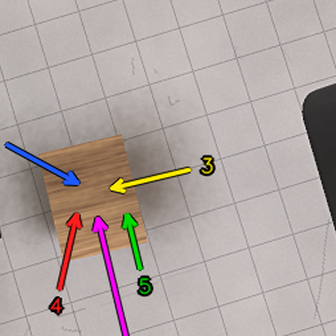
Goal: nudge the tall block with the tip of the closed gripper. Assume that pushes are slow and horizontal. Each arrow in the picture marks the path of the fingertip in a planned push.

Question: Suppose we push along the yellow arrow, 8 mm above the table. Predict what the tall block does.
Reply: It slides along with almost no turn.
